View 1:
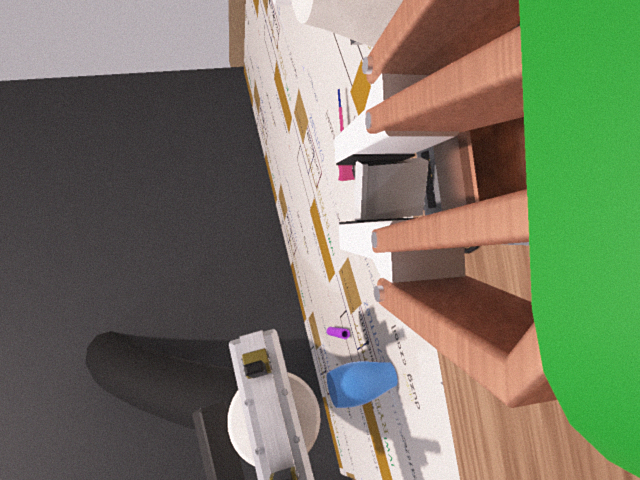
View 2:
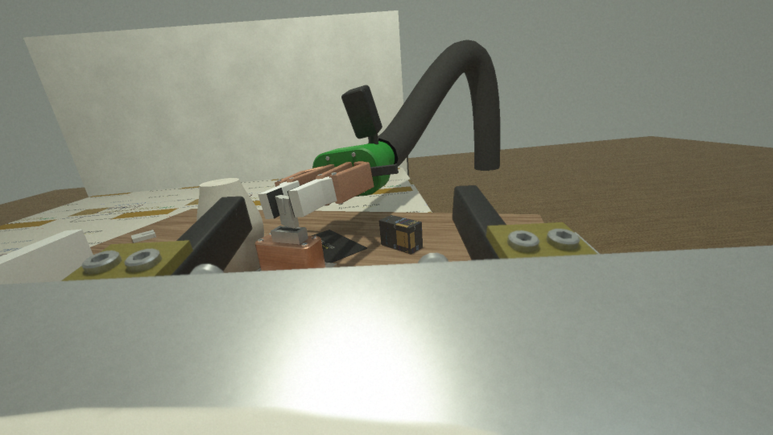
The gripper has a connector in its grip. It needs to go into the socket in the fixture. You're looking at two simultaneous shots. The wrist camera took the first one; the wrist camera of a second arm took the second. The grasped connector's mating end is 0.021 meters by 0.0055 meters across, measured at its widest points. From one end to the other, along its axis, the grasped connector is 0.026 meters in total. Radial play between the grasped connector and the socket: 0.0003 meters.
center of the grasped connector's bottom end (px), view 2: [290, 225]

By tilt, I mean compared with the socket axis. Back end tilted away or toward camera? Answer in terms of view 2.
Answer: away

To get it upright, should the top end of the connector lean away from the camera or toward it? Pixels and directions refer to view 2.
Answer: toward
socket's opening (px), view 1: [428, 179]
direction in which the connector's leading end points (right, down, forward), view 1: [0.95, -0.13, 0.28]
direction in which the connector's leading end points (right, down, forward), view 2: [0.10, 0.95, 0.30]
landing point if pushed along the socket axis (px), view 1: [430, 185]

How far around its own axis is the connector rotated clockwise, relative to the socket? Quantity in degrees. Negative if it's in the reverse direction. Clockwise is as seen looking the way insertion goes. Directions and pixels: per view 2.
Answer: 23

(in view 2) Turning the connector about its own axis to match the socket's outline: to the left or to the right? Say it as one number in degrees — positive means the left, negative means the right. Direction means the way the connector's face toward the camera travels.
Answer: -23
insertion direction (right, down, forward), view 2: [0.08, 0.94, 0.33]
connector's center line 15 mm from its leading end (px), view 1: [386, 190]
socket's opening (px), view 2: [288, 229]

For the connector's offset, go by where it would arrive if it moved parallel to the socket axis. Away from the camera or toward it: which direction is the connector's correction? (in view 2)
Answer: Away from the camera.

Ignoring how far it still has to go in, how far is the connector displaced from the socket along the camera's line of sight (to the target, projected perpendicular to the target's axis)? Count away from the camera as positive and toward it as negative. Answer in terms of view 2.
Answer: -1.0 mm
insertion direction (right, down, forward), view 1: [0.95, -0.16, 0.26]
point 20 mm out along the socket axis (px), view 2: [284, 207]
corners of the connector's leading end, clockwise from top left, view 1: [421, 157], [429, 160], [423, 215], [416, 210]
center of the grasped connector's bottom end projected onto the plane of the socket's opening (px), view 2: [290, 229]
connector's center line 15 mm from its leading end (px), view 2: [286, 209]
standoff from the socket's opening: 3.2 mm

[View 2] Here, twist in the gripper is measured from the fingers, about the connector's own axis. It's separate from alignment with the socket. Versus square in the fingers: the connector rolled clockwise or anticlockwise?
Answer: clockwise
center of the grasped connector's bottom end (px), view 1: [422, 186]
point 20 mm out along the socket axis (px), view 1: [380, 186]
